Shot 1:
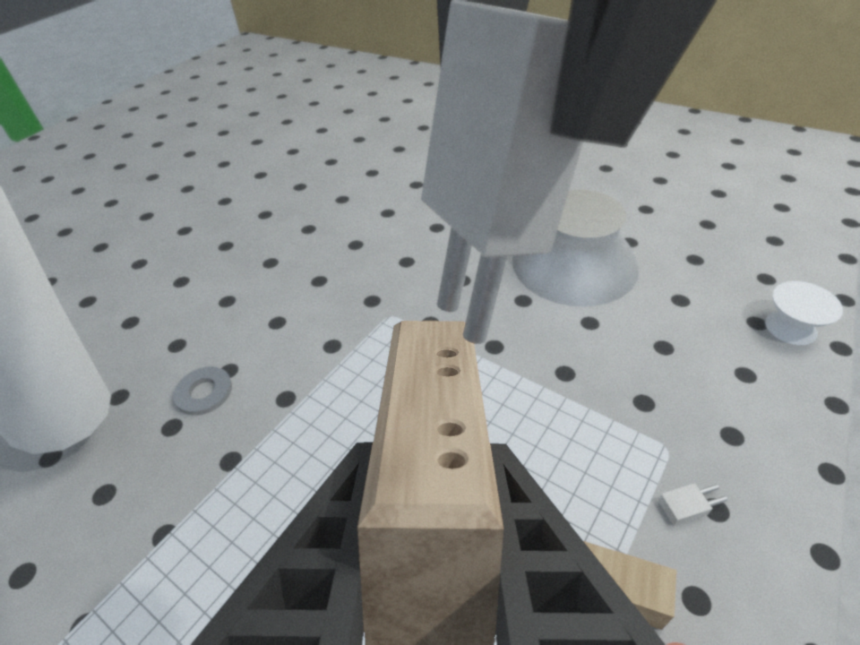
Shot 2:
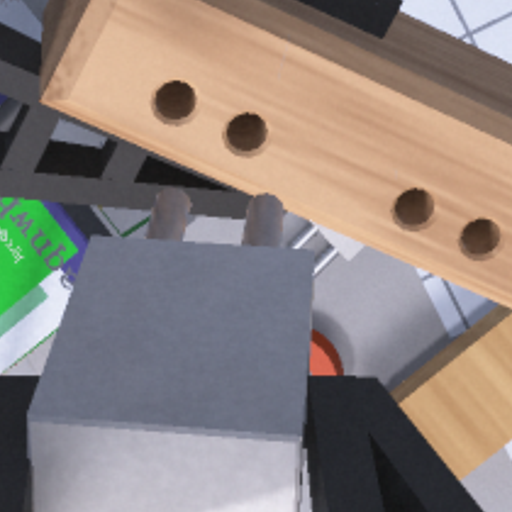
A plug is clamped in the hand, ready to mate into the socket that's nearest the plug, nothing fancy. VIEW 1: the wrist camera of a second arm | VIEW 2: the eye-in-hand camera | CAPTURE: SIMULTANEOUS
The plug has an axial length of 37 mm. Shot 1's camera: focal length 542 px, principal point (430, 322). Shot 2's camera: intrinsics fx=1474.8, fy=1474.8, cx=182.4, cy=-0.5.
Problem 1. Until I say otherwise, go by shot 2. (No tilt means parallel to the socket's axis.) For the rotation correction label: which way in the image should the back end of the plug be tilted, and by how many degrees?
Right, 12°
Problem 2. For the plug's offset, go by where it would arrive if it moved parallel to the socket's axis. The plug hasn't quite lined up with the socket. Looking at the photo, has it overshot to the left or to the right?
It has overshot to the left.
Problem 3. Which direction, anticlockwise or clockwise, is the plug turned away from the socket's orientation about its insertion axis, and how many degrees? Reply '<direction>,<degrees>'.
anticlockwise,26
